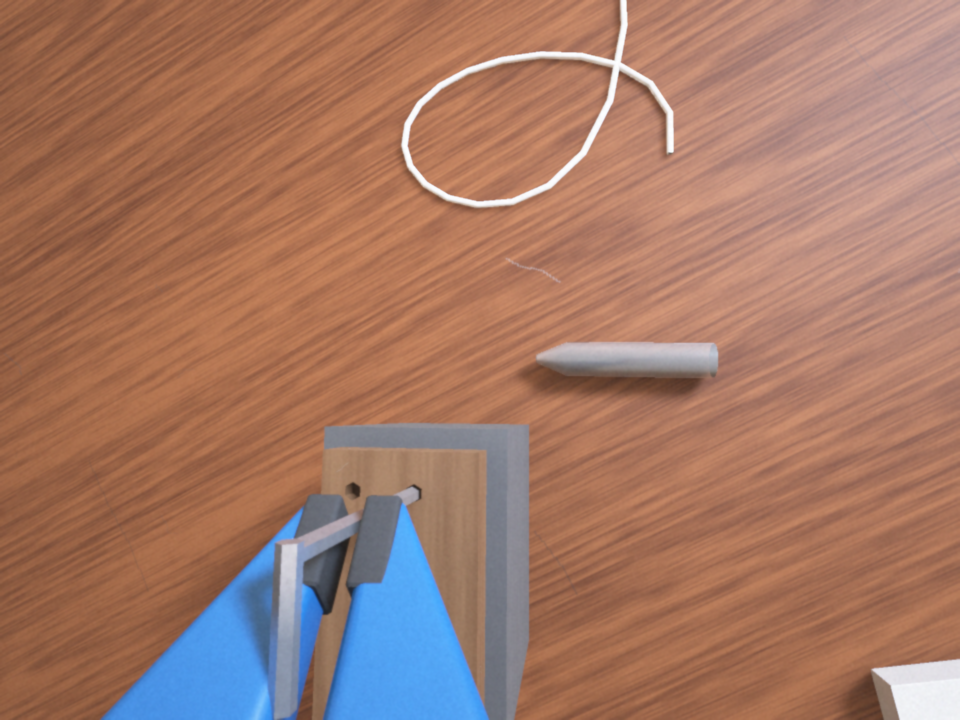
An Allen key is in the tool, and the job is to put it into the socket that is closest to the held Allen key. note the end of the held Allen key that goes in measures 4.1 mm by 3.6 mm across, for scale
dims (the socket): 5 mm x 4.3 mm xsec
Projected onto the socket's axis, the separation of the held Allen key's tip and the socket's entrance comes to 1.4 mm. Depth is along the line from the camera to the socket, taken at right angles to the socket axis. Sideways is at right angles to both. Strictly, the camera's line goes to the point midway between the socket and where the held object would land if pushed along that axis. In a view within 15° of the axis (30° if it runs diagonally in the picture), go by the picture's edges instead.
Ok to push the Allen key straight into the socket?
Yes. It's lined up and straight, so slide it straight in.

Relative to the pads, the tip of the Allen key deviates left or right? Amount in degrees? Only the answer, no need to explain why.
7° right
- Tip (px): [412, 494]
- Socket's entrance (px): [413, 493]
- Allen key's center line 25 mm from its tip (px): [377, 511]
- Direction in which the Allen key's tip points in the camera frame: [0.17, 0.10, 0.98]
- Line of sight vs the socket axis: 19°
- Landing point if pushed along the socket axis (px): [413, 493]
